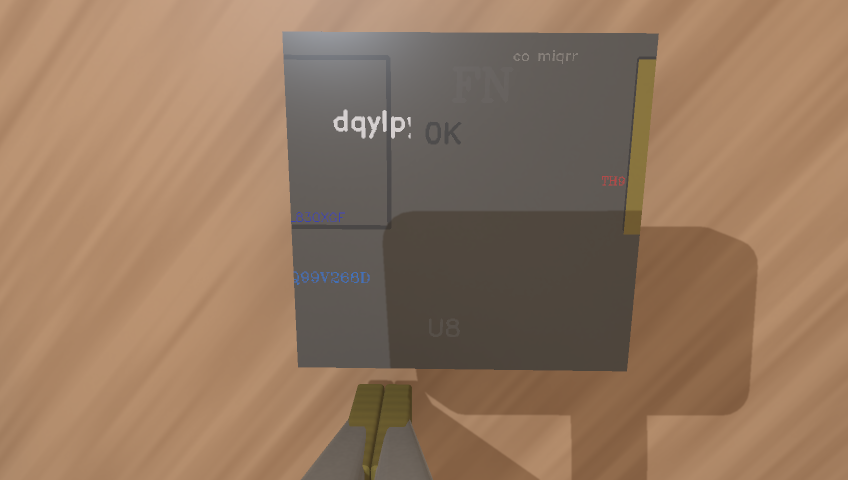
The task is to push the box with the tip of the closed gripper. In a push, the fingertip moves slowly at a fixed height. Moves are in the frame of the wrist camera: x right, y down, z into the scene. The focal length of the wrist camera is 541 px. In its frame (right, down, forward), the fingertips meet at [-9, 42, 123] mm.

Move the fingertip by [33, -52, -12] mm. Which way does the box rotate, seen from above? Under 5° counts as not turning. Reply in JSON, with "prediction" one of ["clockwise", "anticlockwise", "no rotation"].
{"prediction": "anticlockwise"}

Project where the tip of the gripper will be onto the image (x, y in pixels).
[542, 188]

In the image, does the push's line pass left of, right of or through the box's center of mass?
Right of it

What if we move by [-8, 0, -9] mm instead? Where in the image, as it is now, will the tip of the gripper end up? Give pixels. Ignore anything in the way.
[344, 436]
